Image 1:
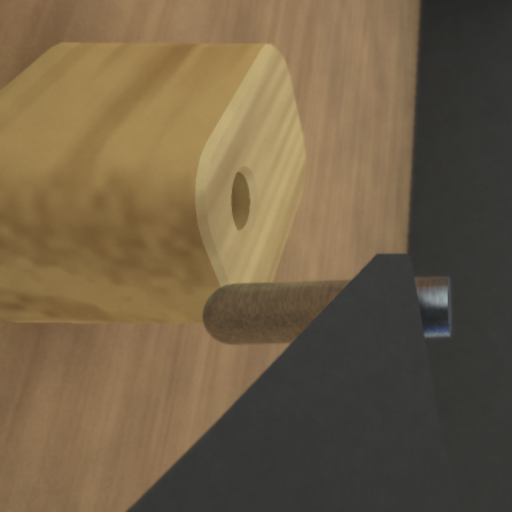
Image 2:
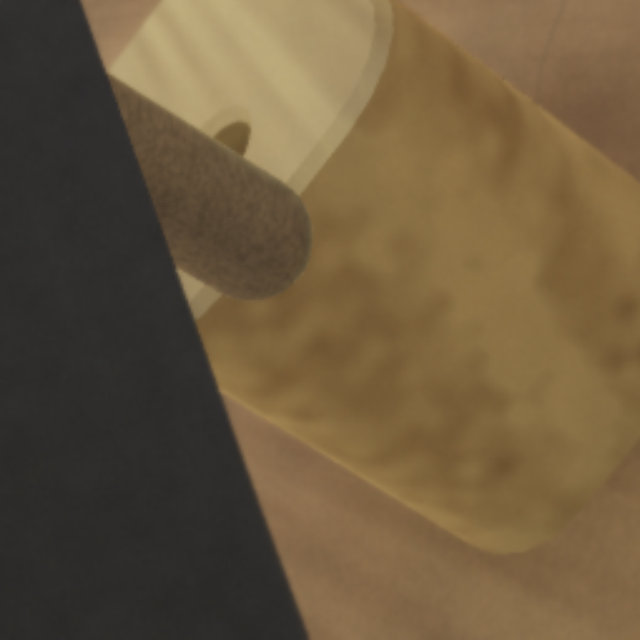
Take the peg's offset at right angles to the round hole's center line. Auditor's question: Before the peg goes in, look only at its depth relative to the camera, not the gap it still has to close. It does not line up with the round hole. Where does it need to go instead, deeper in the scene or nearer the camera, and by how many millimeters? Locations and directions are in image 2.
Deeper in the scene, 21.7 mm

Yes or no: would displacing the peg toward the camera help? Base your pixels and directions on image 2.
No

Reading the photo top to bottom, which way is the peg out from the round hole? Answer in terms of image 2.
Toward the bottom

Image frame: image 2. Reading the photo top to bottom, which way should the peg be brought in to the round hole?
Toward the top

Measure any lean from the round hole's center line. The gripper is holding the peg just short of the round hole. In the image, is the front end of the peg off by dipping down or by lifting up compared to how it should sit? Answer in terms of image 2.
up
